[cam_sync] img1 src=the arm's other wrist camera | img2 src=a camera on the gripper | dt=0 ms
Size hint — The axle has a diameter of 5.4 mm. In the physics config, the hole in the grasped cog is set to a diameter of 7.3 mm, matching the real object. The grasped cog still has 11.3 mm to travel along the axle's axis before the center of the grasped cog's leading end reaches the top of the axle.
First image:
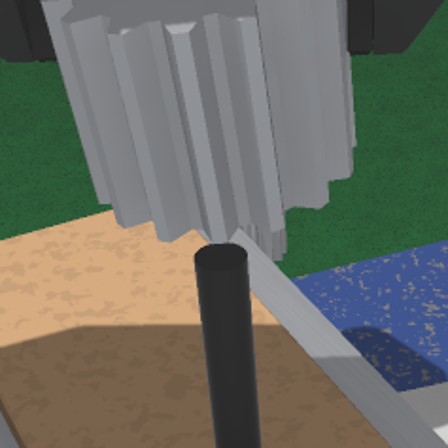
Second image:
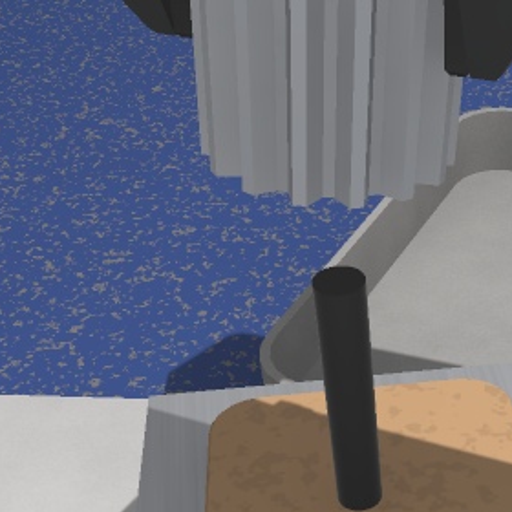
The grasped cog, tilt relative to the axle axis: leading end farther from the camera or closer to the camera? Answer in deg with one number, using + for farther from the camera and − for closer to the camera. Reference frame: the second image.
-3
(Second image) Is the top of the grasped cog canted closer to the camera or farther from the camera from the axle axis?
farther
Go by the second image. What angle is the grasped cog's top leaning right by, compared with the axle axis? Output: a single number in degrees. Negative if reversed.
6
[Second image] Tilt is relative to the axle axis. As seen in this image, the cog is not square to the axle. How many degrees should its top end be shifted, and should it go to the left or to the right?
6 degrees, to the left
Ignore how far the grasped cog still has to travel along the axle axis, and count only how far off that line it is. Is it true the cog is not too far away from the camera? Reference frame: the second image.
No
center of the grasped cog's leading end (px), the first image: (225, 163)
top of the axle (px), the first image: (220, 256)
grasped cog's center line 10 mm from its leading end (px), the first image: (205, 52)
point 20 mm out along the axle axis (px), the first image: (200, 46)
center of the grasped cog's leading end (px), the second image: (329, 151)
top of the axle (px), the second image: (338, 280)
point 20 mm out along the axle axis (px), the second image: (318, 73)
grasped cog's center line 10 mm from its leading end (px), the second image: (330, 36)
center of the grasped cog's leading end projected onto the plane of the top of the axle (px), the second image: (339, 258)
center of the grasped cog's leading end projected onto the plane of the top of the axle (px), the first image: (234, 275)
